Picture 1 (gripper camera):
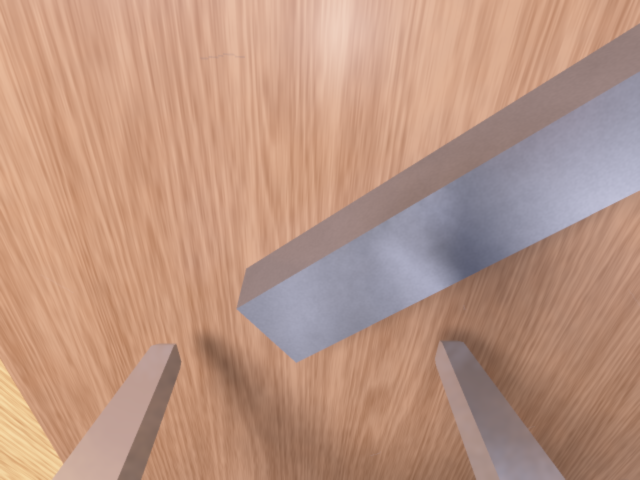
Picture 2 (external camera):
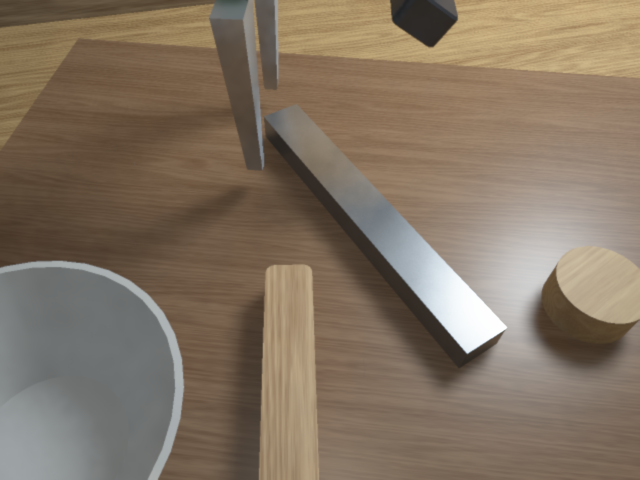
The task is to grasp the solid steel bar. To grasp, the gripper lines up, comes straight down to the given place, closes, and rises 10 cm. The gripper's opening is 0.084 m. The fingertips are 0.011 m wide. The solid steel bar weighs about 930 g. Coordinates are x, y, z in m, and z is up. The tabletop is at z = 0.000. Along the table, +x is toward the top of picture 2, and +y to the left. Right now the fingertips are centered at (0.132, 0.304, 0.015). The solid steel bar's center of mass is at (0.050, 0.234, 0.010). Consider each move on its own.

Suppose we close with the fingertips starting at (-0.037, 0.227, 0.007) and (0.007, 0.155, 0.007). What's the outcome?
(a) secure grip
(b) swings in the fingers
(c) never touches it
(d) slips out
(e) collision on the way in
b

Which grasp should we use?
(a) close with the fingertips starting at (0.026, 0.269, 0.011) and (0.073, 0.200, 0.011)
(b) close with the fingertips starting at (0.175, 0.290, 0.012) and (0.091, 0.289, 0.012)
(a)

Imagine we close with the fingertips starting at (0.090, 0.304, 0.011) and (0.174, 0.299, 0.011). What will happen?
It slips out as the fingers close.

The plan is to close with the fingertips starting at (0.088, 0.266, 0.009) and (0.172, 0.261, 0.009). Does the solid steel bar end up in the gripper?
No

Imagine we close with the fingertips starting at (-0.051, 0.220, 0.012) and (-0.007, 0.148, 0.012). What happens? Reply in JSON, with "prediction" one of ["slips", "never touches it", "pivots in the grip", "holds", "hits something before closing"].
{"prediction": "pivots in the grip"}

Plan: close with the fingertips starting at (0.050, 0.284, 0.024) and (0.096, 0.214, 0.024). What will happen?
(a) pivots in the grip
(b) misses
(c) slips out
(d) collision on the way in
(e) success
b

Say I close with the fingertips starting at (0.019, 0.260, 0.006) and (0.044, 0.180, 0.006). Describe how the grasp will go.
It swings in the fingers, since they grip too far from its center of mass.

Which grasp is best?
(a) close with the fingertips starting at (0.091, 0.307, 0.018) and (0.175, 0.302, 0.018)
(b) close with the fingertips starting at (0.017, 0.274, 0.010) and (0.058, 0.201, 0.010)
(b)

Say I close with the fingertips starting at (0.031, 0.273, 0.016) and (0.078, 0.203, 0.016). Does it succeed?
Yes

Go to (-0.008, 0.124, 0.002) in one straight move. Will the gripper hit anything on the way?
Yes
